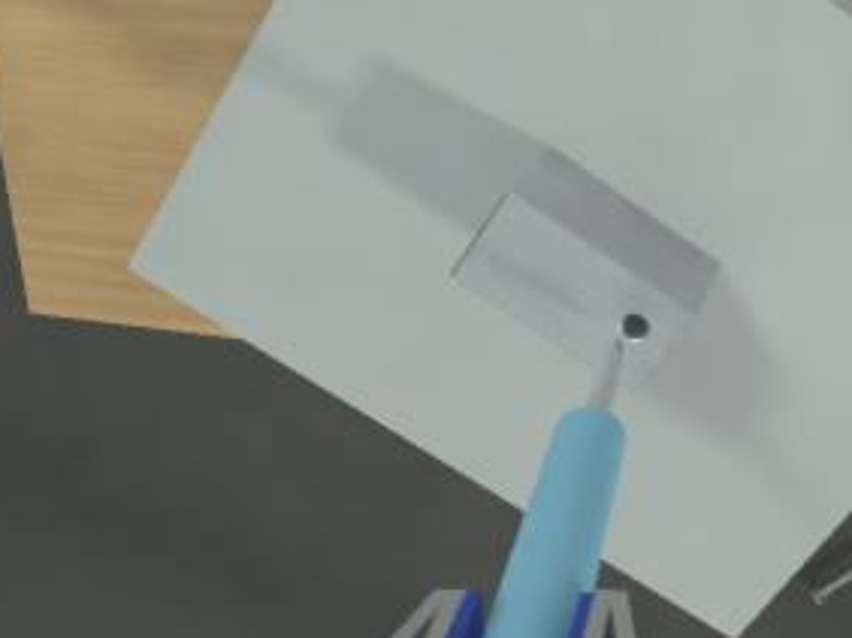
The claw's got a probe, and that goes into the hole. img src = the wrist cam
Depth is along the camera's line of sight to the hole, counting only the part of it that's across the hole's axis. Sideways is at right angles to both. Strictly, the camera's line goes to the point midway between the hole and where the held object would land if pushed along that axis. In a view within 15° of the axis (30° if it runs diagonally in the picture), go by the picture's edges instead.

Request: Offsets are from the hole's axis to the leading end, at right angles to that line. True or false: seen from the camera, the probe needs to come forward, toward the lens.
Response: True
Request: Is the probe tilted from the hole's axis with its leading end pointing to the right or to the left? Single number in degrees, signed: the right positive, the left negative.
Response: -6
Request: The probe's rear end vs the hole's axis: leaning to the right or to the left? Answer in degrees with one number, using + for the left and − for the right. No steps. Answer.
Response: -6
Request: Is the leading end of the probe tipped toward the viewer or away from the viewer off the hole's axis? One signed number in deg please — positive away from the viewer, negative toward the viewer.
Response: 6
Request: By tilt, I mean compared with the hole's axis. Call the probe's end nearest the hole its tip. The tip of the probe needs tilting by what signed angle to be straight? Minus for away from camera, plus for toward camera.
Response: +6°
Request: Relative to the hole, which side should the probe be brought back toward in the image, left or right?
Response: Right
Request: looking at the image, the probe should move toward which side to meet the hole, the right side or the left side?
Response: the right side
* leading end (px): (617, 339)
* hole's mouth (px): (634, 327)
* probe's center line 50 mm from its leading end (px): (578, 479)
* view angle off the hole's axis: 30°
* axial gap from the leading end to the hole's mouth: 3.5 mm
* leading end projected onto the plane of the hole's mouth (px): (622, 330)
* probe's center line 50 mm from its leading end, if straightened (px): (531, 490)
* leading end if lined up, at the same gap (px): (629, 335)
